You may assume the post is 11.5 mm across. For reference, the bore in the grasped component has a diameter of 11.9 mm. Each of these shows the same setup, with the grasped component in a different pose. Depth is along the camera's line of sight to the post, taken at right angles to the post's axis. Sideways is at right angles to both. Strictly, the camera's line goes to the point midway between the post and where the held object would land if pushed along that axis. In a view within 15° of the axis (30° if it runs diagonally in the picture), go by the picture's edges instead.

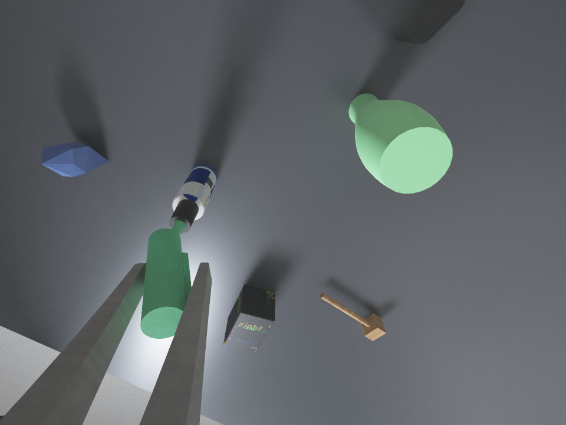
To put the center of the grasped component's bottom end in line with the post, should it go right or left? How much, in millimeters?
Right, 2.6 mm
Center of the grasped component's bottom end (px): (164, 241)

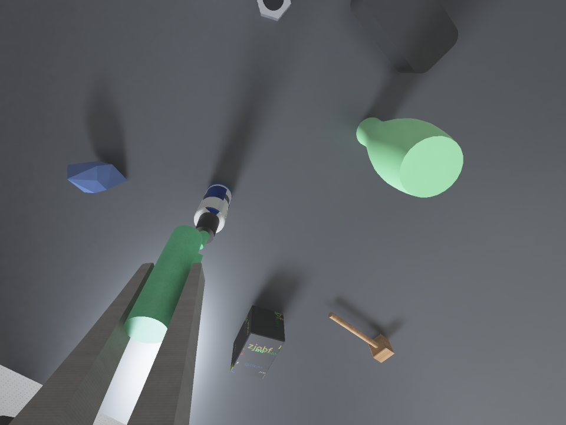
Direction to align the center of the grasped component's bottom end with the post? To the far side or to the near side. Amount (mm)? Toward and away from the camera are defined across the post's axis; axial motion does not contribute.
Far side, 4.4 mm
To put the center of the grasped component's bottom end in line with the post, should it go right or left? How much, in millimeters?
Right, 6.8 mm
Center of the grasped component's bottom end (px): (187, 237)
